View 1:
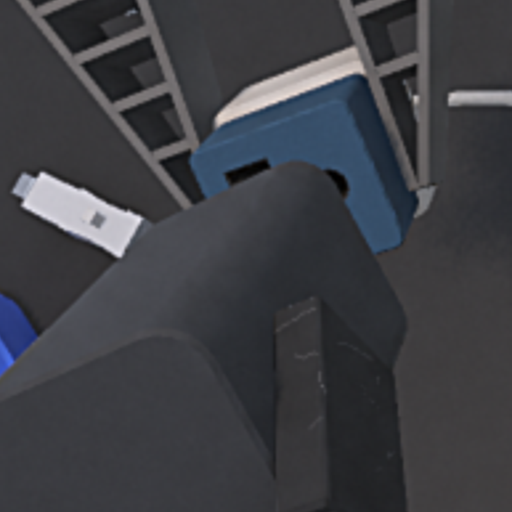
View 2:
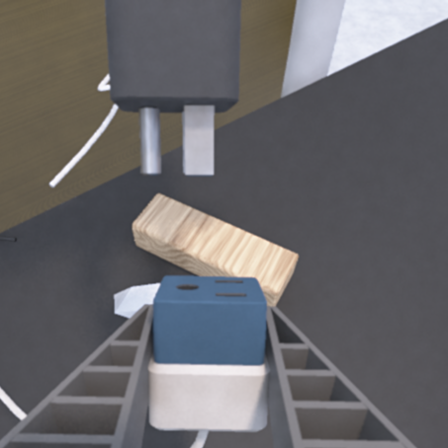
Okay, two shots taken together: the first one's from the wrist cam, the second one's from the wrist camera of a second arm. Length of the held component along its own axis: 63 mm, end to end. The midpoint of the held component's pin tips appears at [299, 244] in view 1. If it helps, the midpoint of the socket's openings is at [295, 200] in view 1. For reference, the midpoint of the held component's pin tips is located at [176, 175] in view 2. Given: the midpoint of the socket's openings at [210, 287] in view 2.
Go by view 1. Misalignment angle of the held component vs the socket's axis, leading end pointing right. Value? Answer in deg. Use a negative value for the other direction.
0

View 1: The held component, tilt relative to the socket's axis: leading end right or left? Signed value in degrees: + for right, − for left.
0

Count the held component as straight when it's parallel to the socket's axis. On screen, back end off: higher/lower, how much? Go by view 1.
Higher, 2°

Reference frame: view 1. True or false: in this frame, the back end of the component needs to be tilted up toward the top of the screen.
False

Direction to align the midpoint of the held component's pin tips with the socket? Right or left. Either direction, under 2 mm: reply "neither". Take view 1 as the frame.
left

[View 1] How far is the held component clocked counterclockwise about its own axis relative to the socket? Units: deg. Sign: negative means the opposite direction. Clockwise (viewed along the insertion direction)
6

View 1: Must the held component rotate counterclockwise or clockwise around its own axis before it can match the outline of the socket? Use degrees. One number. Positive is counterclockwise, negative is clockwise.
-6

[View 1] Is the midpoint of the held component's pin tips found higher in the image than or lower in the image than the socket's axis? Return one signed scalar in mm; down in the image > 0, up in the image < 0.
-4.9

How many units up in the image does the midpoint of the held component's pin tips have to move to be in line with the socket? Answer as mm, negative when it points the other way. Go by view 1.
-4.9
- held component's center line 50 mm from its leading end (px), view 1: [177, 430]
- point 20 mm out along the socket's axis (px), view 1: [261, 249]
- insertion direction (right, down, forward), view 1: [0.26, -0.30, 0.92]
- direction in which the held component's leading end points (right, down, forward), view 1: [0.27, -0.27, 0.92]
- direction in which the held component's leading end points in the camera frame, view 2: [0.00, 0.96, 0.28]
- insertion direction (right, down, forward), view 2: [-0.01, 0.97, 0.26]
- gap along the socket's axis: 28.2 mm
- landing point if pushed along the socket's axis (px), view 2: [176, 288]
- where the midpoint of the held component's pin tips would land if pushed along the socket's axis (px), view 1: [342, 173]
